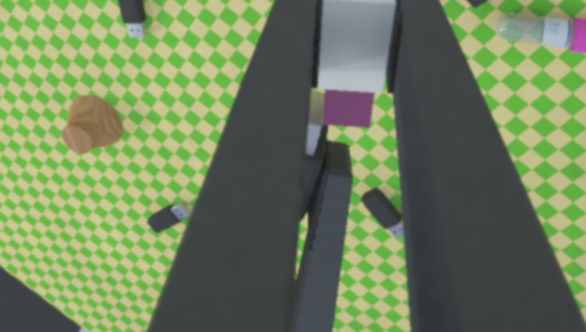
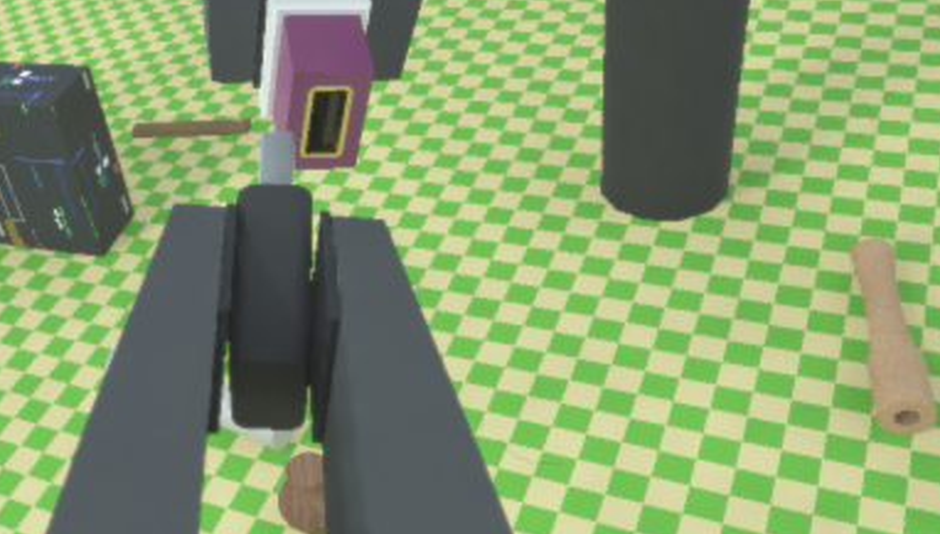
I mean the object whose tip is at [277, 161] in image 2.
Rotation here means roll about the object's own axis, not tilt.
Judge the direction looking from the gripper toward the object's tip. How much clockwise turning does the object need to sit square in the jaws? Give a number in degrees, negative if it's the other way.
5
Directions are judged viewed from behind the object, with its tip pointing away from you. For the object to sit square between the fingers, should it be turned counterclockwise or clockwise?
Clockwise
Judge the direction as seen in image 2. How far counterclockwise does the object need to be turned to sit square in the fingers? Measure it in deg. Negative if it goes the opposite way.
-5
